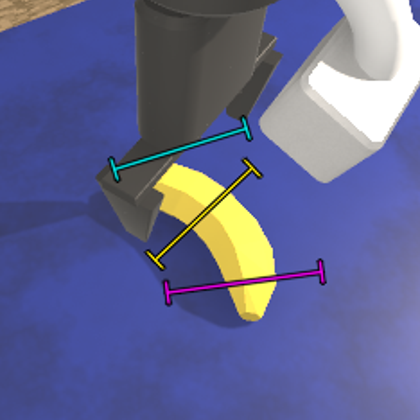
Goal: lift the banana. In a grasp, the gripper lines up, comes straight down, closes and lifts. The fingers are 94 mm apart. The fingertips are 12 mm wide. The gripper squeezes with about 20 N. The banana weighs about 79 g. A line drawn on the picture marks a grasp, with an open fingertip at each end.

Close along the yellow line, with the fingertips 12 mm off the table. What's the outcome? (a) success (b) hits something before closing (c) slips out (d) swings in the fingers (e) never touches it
a
